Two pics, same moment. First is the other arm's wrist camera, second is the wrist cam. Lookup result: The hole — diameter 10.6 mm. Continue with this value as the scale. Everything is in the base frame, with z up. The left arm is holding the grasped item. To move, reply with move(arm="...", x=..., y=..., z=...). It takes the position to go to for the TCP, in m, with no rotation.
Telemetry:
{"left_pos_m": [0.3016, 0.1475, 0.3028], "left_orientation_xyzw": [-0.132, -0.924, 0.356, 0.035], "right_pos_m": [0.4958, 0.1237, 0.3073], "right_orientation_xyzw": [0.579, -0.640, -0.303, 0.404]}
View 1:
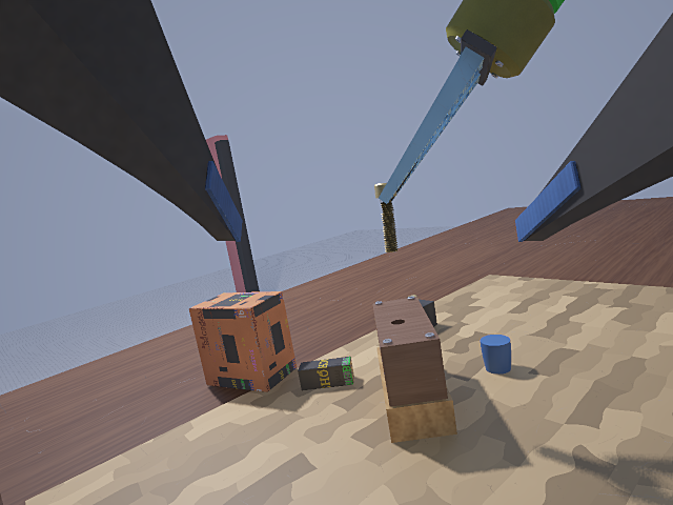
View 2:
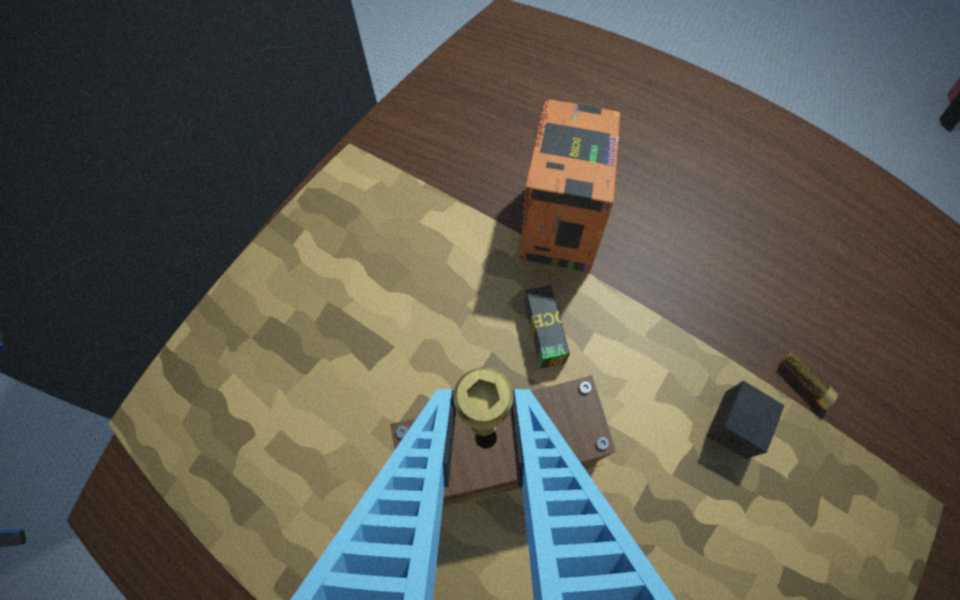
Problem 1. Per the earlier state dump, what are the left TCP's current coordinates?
[0.3016, 0.1475, 0.3028]
